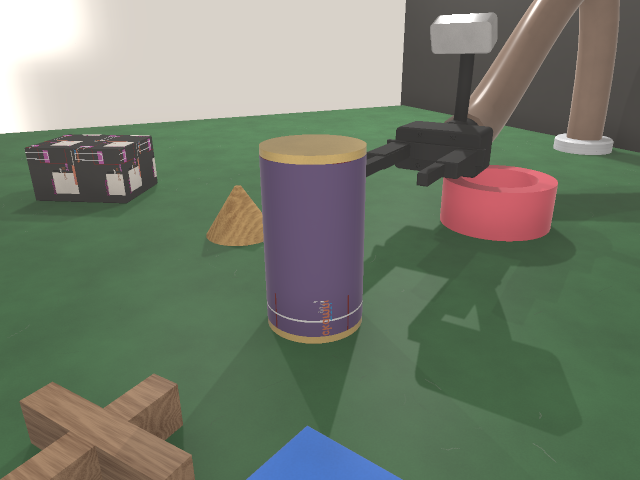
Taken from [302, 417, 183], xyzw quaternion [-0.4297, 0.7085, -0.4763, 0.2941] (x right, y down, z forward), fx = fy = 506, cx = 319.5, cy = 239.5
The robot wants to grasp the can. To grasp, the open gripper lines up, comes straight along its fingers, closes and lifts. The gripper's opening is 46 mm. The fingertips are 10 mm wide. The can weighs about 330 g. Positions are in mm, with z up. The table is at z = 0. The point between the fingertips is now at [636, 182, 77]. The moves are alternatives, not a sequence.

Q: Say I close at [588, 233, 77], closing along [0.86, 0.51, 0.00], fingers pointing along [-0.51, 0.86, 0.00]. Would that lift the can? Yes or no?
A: No

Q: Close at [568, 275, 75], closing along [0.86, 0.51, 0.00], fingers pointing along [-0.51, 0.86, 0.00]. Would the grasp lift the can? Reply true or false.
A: false
